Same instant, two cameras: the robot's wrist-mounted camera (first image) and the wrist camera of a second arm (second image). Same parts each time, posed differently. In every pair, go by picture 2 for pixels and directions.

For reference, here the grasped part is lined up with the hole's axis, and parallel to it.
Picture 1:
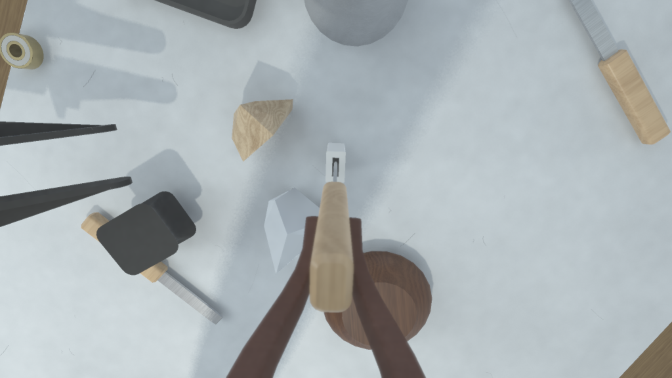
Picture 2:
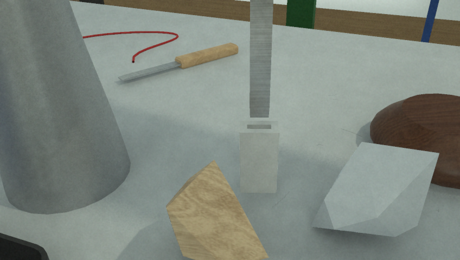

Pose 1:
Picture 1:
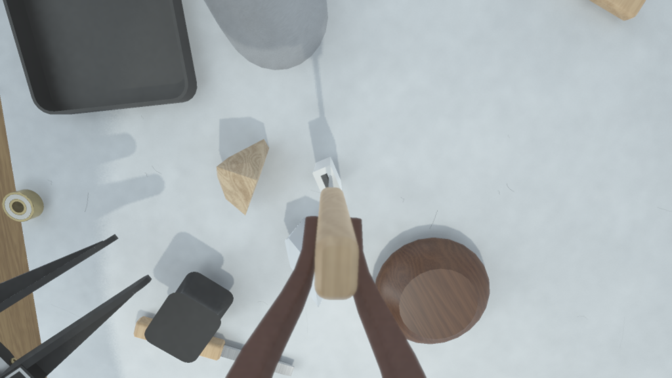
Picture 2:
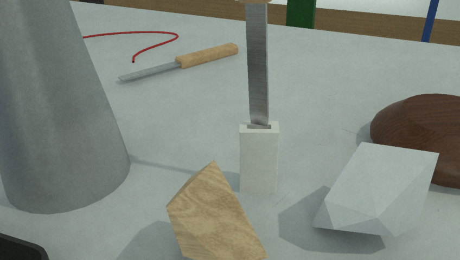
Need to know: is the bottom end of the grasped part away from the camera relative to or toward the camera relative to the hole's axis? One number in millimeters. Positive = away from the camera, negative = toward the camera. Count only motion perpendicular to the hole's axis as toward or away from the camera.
2.0

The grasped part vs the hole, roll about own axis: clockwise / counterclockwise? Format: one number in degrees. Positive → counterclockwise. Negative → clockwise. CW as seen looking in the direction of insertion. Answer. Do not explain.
-25

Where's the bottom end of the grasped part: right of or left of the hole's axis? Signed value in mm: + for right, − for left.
0.2

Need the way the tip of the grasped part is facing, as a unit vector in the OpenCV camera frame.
[0.06, 0.88, 0.47]

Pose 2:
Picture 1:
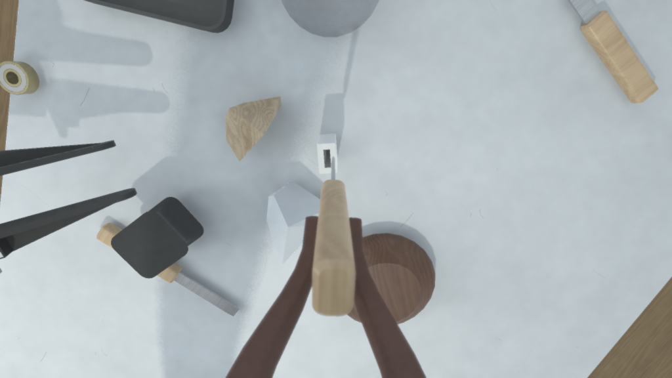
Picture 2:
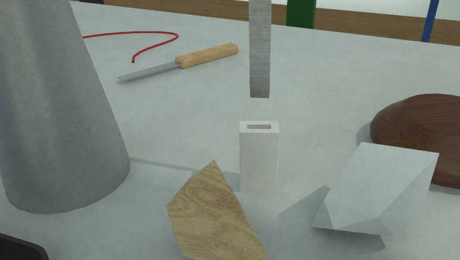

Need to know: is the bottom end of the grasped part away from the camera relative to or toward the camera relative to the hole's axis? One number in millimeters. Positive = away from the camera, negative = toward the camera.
4.8

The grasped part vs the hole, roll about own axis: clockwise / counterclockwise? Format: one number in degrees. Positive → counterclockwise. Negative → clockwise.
-6

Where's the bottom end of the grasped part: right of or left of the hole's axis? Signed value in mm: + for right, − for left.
0.0

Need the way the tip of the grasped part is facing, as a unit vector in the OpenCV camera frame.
[0.04, 0.87, 0.50]
